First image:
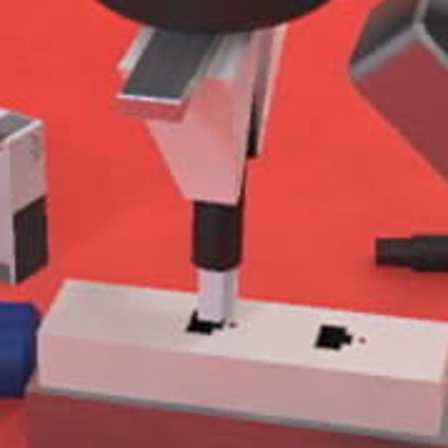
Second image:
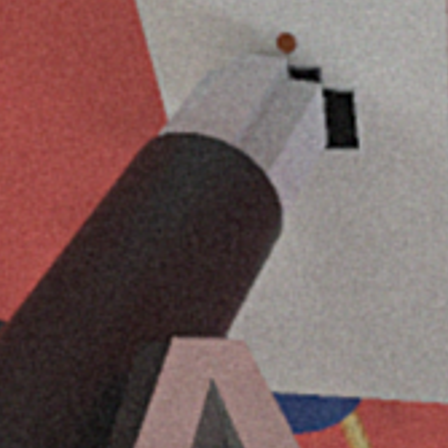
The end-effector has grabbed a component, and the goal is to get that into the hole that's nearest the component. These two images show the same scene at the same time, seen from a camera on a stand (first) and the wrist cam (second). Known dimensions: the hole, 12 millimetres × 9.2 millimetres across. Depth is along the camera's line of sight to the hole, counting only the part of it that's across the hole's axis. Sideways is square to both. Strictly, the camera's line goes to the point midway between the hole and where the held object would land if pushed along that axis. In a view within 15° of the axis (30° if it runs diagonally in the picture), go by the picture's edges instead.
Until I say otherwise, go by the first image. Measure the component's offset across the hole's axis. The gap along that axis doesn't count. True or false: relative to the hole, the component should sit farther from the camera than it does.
False
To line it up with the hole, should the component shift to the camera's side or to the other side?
the camera's side
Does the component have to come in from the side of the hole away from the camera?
Yes
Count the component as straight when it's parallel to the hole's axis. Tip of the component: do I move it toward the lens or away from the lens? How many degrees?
Away from the lens, 6°
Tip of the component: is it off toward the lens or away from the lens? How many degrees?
Toward the lens, 6°
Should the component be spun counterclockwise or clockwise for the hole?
Counterclockwise
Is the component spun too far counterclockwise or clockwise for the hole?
Clockwise
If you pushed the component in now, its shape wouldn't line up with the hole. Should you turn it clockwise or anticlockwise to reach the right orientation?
Turn it anticlockwise.
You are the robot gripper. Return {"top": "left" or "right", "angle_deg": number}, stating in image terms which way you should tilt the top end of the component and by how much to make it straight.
{"top": "left", "angle_deg": 2}
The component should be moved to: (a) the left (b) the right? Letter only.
a
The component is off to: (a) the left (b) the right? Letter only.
b
